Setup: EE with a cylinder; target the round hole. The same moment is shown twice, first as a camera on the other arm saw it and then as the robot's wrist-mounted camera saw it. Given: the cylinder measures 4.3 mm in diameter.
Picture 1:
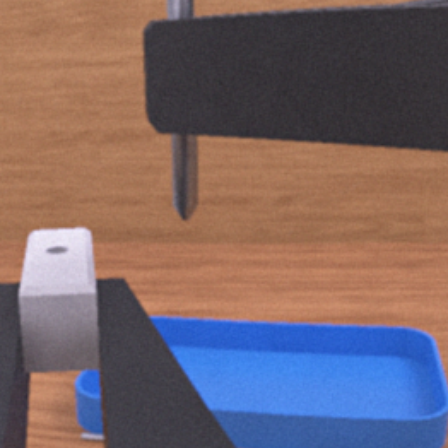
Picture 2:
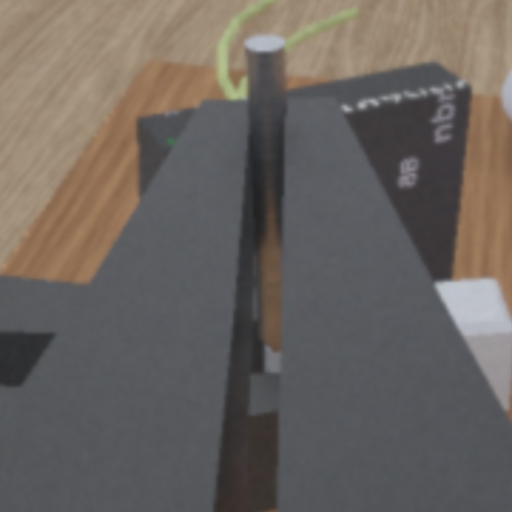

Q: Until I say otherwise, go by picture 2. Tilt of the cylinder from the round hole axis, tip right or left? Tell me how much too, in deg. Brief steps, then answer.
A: Tip at (276,350)
30 mm back along its center line: (268,137)
If it were straight, that would be at (268,137)
The difference has a component of 0.0 px right
At about 8.93 px/mm, that's 0.0 / 8.93 = 0.0 mm
Its tail end leans asin(0.0 / 30) = 0° that way
Answer: 0°
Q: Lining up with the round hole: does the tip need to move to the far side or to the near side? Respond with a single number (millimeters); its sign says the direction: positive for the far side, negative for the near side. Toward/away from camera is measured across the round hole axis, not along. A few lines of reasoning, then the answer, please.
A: Picture 2: tip at (276,350), round hole at (402,305)
Picture 1: tip at (185,219), round hole at (57,250)
Let g be the gap along the axis, d the offset away from picture 2's camera, and s the offset to the right in picture 2
s ≈ -16.8 mm
In picture 2 it looks -6.0 mm out along the axis: 0.81 g + 0.58 d + 0.03 s = -6.0
In picture 1 it looks 21.6 mm across the axis (right is positive): -0.99 d + 0.13 s = 21.6
Solving: g = 10.4 mm, d = -24.0 mm
Answer: 24.0
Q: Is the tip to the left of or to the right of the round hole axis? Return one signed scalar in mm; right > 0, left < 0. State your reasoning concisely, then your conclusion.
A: Tip at (276,350), round hole at (402,305)
Gap along the axis ≈ 10.5 mm
Pushed straight in, it lands at (279,413)
Its miss has a component of 123.9 px left
Scale that way ≈ 7.37 px/mm
Offset = 123.9 / 7.37 = 16.8 mm
Answer: -16.8
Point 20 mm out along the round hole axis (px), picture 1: (51,148)
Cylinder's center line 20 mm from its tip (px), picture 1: (183,99)
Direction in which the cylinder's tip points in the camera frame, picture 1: [0.05, 0.97, 0.25]
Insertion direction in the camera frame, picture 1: [0.05, 0.97, 0.25]
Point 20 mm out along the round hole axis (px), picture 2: (405,186)
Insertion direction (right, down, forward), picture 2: [0.02, 0.94, 0.35]
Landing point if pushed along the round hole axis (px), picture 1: (186,278)
